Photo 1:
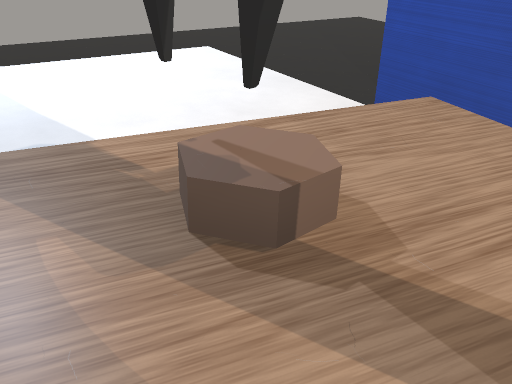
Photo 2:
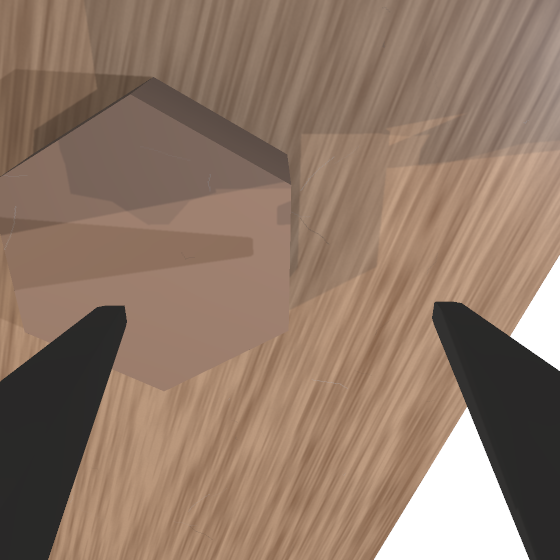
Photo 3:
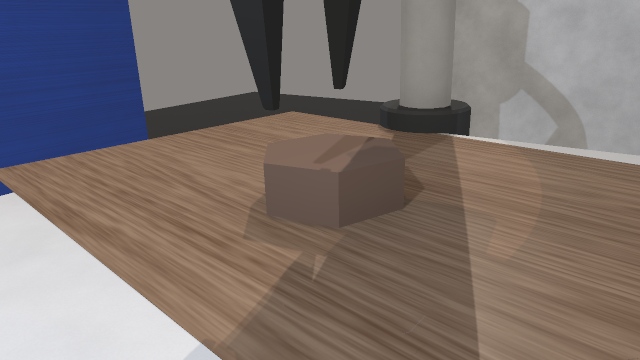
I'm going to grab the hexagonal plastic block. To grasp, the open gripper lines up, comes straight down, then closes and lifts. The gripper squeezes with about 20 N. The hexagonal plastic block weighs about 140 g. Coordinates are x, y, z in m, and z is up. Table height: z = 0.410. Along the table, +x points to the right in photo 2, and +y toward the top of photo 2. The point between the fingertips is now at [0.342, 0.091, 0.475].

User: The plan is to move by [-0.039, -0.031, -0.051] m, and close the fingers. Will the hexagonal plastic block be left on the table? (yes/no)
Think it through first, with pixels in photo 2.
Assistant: Open fingertips: [50, 315] and [255, 313]
Their height above the table: 0.014 m
Way in: a finger hits the hexagonal plastic block at [254, 345].
Answer: yes

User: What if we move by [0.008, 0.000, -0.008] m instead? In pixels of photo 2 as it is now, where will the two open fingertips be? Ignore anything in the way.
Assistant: [170, 294] and [459, 291]

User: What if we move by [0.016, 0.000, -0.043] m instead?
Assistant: [217, 233] and [448, 231]

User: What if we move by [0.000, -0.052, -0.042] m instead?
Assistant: [176, 384] and [377, 381]
